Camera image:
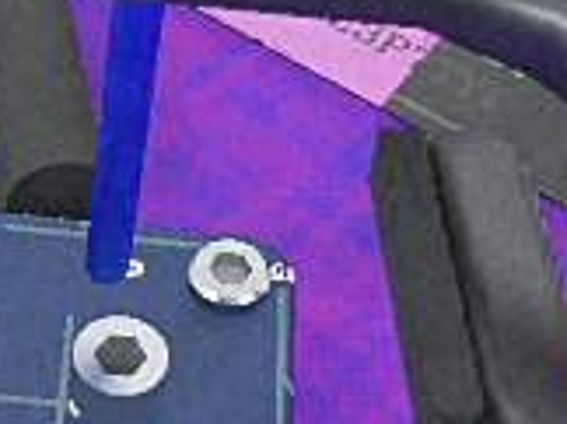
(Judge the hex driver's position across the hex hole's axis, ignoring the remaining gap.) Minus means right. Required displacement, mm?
-1.7 mm
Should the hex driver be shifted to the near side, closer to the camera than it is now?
Yes
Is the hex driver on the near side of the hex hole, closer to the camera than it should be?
No
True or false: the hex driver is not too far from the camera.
False
